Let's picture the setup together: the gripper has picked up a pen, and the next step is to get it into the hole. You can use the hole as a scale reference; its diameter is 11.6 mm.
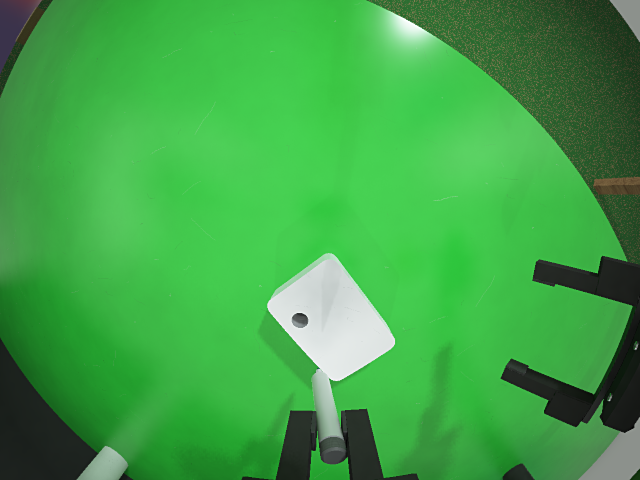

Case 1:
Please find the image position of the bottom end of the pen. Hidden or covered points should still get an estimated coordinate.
[318, 368]
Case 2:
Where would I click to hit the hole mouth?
[299, 320]
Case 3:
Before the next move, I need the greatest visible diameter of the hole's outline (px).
17 px
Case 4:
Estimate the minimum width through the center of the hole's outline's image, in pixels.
15 px
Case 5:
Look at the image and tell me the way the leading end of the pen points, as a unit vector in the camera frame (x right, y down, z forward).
[-0.08, 0.04, 1.00]
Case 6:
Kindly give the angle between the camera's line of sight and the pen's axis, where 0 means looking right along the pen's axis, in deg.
27°
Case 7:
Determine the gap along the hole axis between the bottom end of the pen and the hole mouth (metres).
0.013 m
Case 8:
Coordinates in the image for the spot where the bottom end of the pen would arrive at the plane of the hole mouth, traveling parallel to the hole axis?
[318, 358]
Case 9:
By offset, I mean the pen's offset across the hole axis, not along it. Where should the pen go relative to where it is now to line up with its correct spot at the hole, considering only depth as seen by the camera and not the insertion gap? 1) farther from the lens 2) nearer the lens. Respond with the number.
2
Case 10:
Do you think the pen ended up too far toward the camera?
No
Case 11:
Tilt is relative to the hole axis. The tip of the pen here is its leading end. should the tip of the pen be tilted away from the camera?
no
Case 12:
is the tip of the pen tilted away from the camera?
yes
